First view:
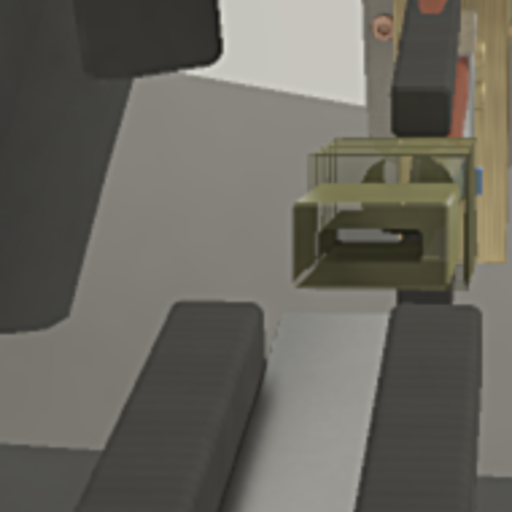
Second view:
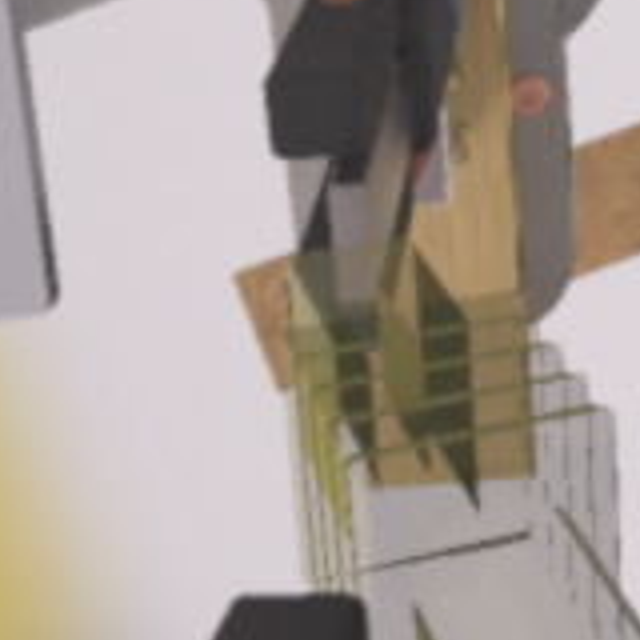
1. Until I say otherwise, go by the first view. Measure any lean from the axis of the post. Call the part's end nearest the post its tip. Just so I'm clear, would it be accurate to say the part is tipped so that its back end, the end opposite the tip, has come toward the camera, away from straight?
No
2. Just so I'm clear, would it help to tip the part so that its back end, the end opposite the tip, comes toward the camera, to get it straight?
Yes
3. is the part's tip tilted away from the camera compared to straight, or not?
no
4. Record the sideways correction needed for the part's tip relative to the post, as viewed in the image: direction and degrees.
Right, 5.5°
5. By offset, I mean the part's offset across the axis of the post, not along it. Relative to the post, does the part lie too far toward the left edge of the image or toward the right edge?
It lies too far toward the right edge.
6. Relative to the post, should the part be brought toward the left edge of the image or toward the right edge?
It should be brought toward the left edge.
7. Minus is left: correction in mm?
-0.9 mm
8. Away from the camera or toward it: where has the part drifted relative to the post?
Away from it
